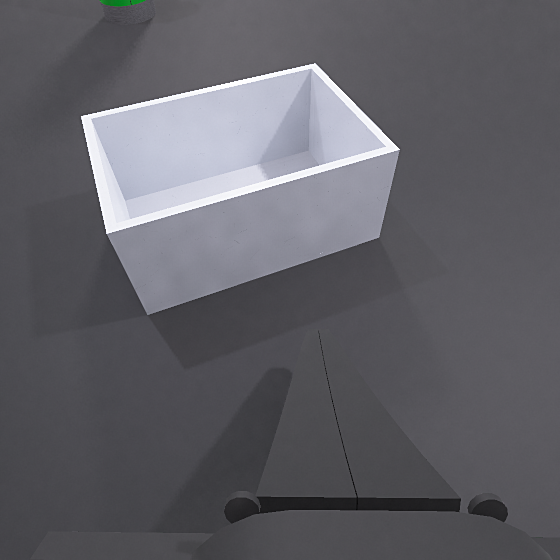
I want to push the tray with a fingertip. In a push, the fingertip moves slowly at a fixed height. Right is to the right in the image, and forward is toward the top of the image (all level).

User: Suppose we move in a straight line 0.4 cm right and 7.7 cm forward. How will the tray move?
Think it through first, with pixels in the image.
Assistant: The push goes from [317, 333] to [317, 195].
In the image, it goes mostly up.
The center of mass is at [238, 189].
The push's line passes right of the center of mass.
Pushing up, right of the center of mass, turns it counterclockwise.
Answer: It slides, and turns counterclockwise by about 20° (seen from above).

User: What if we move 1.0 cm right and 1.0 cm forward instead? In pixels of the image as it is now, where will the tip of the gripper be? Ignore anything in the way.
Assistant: [342, 309]

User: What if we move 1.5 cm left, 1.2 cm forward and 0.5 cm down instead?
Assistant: [277, 314]

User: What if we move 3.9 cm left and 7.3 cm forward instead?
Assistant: [229, 203]
